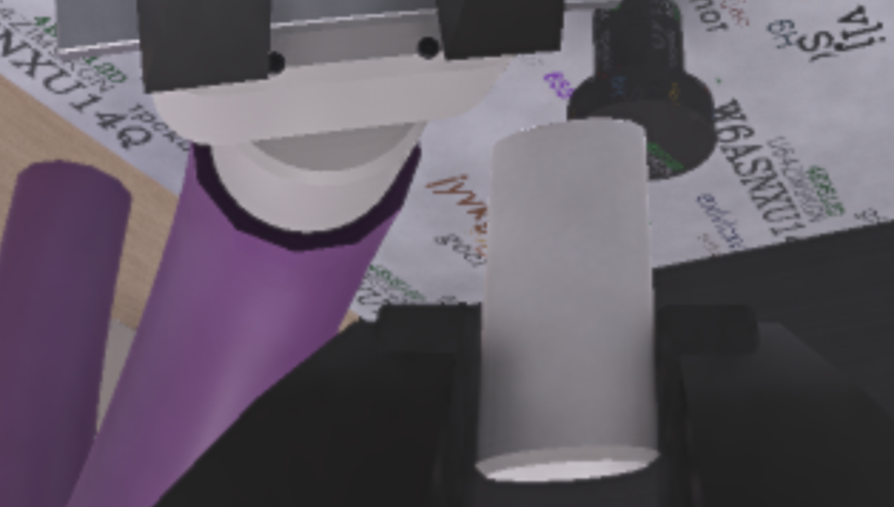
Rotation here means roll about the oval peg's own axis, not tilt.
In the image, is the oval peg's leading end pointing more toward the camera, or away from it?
away
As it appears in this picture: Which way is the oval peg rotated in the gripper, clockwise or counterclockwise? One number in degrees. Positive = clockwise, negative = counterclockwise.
-13
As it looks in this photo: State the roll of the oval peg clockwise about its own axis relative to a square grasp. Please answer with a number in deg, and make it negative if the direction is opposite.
-13
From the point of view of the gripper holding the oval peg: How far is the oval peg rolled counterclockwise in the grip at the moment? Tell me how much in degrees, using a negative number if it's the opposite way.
13
